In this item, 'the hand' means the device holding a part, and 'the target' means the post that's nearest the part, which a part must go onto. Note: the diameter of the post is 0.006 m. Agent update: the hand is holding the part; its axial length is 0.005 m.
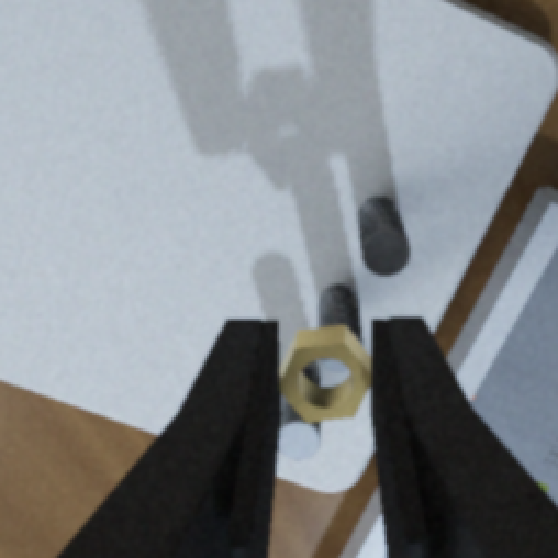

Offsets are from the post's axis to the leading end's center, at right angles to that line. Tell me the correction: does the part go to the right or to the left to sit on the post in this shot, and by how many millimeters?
To the right, 2 millimeters
